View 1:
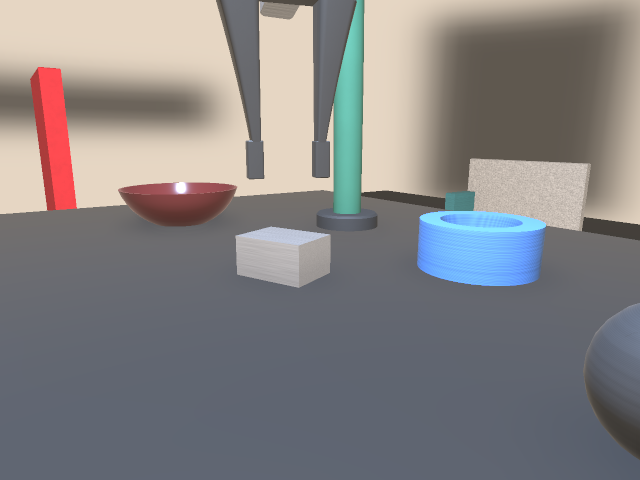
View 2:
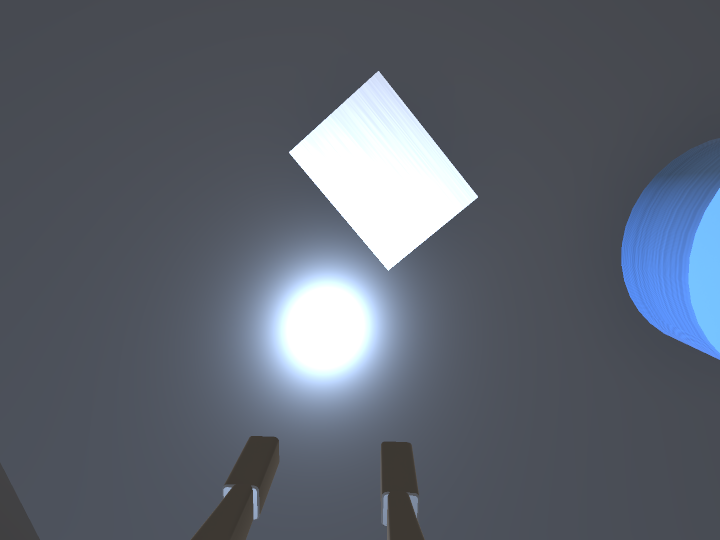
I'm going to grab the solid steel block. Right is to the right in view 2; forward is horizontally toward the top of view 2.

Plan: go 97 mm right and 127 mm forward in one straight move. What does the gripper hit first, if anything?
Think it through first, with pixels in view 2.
Path of the gripper's tip: (329, 452) to (668, 50)
Height above the table: 98 mm to 98 mm
Nothing is in the way.
Answer: Nothing
